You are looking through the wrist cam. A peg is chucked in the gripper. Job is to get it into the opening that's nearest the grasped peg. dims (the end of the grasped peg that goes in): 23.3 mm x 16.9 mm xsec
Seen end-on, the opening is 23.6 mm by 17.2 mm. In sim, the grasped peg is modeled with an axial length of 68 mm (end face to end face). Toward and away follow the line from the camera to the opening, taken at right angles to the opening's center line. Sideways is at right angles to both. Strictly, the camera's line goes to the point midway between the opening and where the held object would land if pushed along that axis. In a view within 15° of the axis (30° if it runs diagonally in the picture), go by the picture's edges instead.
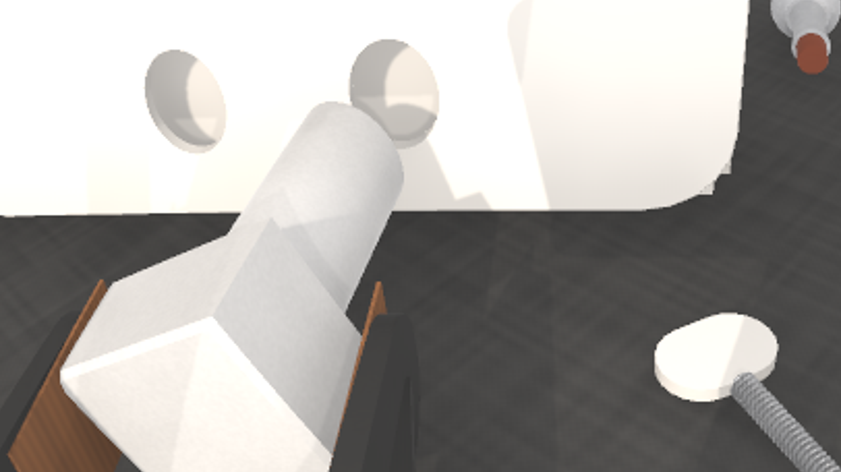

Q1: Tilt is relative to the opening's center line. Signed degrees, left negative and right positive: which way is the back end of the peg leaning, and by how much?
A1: -6°
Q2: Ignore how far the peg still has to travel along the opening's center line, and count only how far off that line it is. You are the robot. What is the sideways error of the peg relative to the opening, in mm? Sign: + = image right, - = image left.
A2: -3.2 mm
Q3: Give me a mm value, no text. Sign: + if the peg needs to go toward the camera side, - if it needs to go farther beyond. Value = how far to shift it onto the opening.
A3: 7.2
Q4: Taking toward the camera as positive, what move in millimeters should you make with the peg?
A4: 7.2 mm
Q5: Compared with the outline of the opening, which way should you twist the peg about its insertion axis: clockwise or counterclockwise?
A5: Twist it clockwise.
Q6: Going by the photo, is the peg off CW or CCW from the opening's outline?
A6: It's off 25° CCW.
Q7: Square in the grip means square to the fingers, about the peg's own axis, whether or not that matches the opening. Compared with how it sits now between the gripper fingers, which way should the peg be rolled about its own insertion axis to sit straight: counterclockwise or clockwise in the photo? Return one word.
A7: clockwise
